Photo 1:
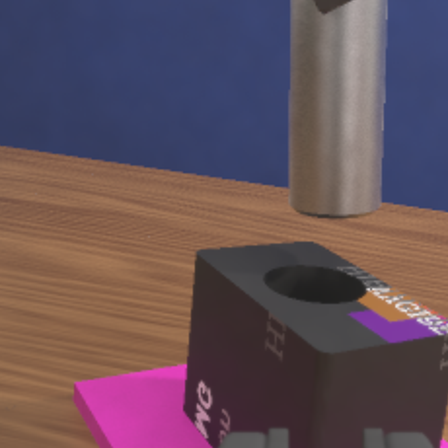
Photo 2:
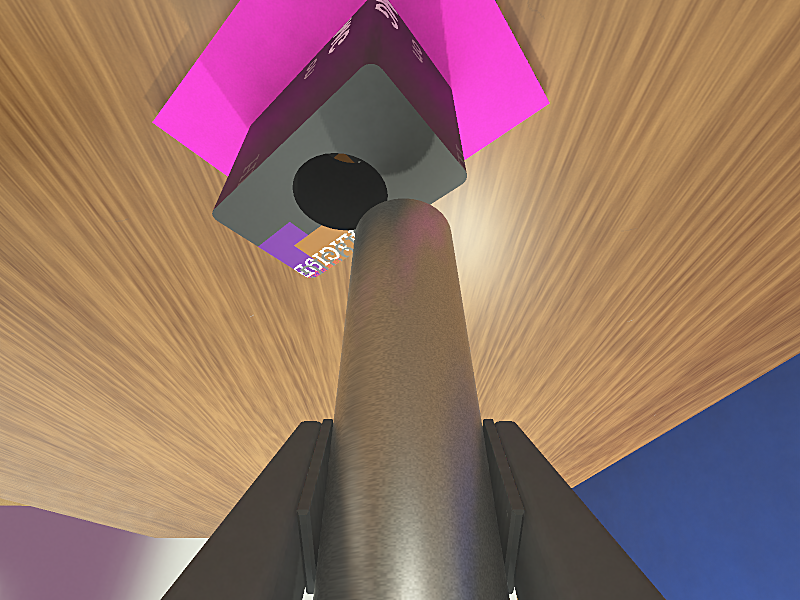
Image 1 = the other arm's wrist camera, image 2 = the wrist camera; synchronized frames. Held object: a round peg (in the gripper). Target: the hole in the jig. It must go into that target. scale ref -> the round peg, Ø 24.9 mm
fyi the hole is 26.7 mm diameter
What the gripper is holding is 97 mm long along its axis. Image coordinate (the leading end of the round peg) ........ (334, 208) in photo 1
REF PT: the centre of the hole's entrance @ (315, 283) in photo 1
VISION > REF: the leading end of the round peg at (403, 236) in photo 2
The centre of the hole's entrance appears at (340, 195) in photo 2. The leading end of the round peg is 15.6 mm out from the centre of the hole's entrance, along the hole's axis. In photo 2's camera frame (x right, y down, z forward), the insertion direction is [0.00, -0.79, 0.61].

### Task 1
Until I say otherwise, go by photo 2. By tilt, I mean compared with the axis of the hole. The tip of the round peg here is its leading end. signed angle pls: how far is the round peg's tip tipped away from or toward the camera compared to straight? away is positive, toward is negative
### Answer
+6°
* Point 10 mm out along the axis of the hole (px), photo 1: (319, 246)
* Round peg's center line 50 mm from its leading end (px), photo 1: (338, 20)
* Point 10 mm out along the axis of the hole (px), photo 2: (337, 219)
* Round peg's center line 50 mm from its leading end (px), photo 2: (407, 417)
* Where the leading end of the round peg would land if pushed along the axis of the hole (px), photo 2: (402, 198)
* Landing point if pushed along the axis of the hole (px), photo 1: (327, 262)

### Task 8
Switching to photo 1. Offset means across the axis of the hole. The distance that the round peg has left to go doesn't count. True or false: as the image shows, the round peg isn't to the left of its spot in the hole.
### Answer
True

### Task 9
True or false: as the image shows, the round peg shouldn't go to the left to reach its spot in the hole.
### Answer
False

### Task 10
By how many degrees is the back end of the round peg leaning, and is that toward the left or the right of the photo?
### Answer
6°, toward the left.

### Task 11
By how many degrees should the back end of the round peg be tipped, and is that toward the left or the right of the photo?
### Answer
6°, toward the right.
